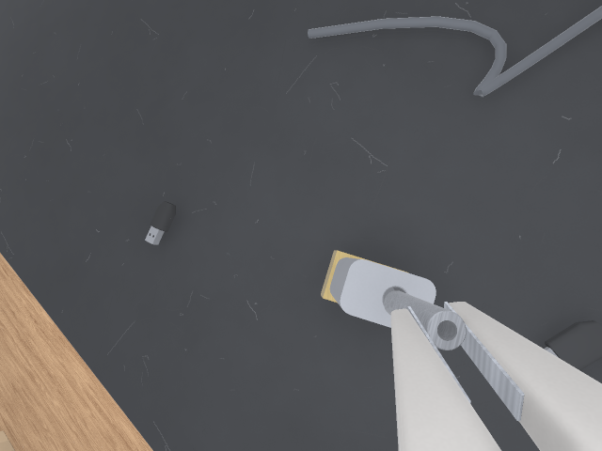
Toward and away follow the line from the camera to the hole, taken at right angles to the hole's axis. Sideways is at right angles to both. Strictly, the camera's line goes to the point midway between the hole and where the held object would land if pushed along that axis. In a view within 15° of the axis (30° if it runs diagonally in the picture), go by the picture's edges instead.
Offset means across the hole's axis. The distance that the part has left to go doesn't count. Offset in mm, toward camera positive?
1.5 mm
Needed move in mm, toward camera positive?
-1.5 mm
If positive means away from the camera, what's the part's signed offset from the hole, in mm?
-1.5 mm
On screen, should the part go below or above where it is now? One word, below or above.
above
